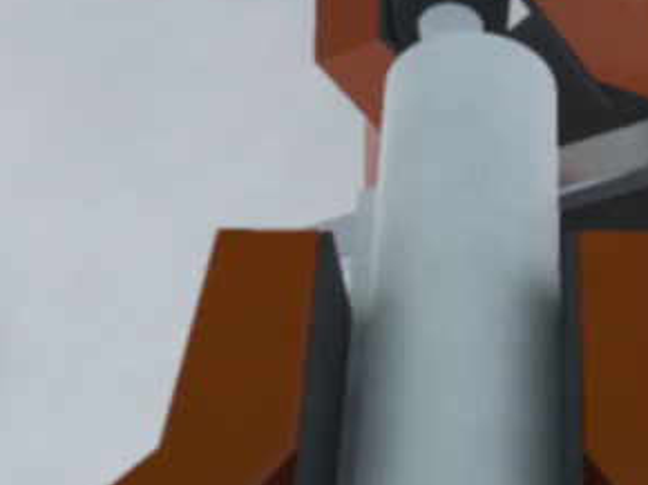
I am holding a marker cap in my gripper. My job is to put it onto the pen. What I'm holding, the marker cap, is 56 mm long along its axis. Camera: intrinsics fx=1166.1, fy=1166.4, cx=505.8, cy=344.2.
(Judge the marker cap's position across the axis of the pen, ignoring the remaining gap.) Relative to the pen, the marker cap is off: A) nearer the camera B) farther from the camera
A
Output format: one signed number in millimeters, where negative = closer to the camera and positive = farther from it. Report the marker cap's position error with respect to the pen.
-1
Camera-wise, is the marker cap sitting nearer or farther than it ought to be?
nearer
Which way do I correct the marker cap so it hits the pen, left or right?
left
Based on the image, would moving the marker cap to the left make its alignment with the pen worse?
No
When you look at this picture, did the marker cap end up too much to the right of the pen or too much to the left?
right
